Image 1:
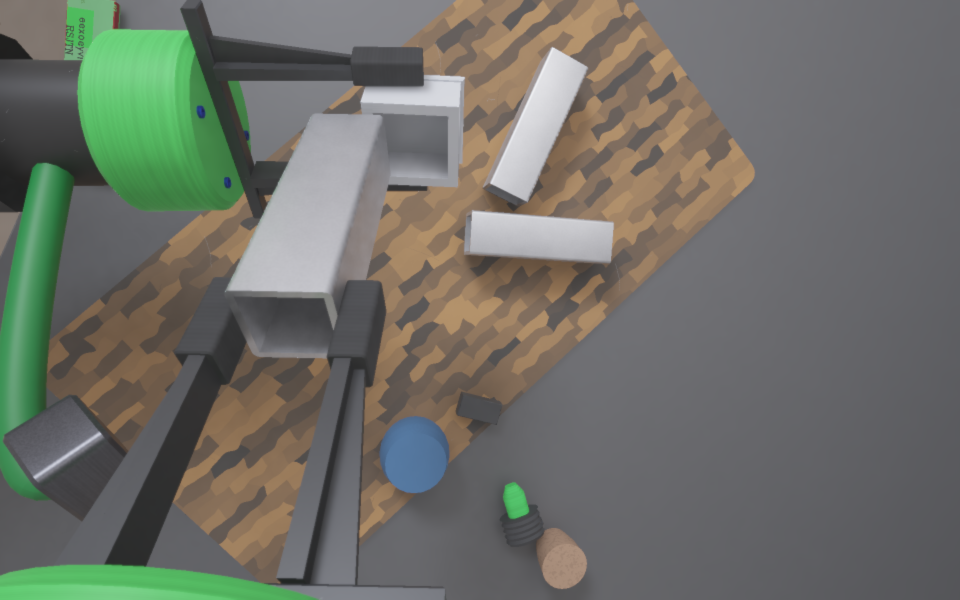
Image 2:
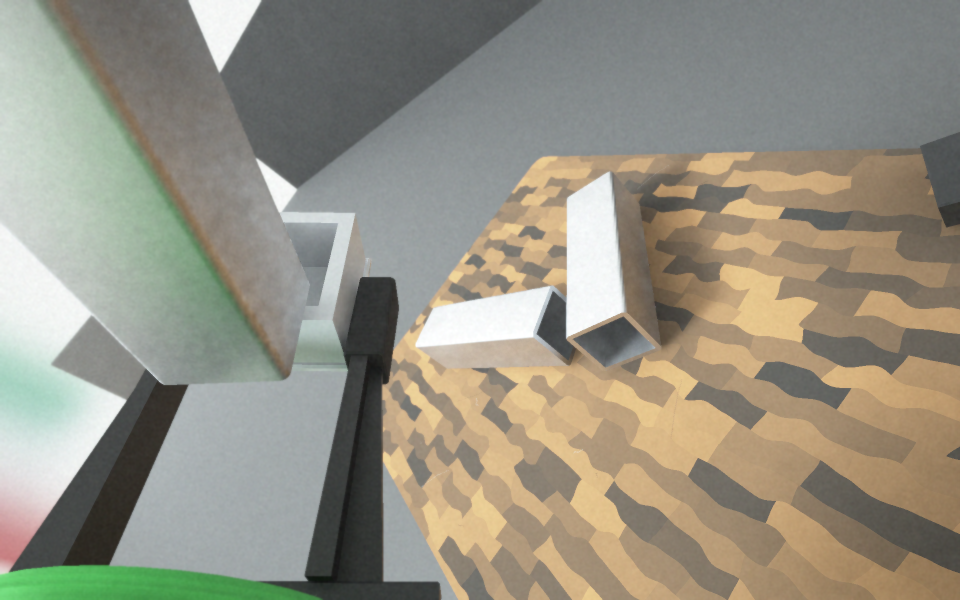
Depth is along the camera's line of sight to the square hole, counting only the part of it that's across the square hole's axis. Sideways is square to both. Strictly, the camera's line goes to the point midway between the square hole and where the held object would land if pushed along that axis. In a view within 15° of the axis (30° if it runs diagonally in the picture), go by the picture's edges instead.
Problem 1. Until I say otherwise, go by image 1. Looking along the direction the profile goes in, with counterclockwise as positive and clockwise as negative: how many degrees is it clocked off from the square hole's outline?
2°

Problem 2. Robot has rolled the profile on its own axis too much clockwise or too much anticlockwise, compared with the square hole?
anticlockwise

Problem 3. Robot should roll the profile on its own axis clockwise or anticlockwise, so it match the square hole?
clockwise

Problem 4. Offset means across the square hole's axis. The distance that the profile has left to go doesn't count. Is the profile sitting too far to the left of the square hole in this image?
Yes

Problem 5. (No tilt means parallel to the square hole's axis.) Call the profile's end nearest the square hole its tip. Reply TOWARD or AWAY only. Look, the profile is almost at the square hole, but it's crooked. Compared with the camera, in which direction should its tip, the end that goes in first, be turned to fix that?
TOWARD

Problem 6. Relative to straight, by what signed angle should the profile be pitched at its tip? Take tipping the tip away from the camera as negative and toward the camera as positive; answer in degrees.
+2°
